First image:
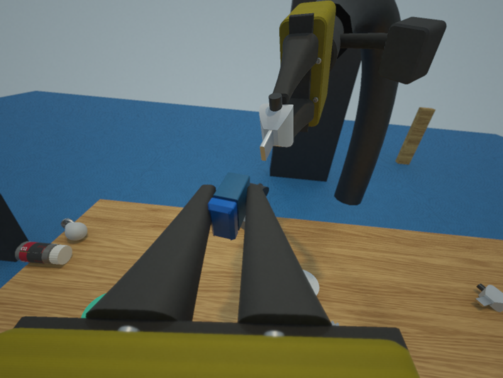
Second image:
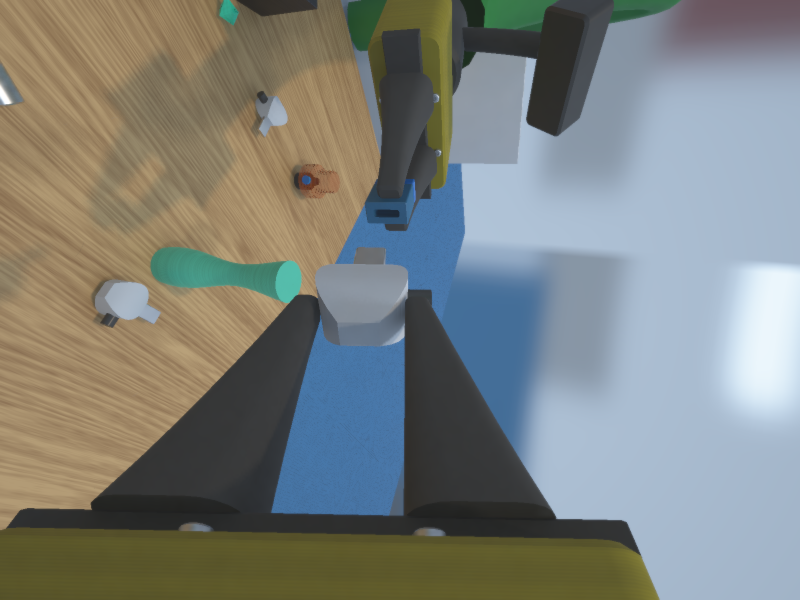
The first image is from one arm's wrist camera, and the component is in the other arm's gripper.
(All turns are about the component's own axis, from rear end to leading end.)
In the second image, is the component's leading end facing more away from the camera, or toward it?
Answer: Away

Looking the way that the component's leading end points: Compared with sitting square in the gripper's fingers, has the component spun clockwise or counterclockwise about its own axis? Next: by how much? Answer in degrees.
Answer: 0 degrees
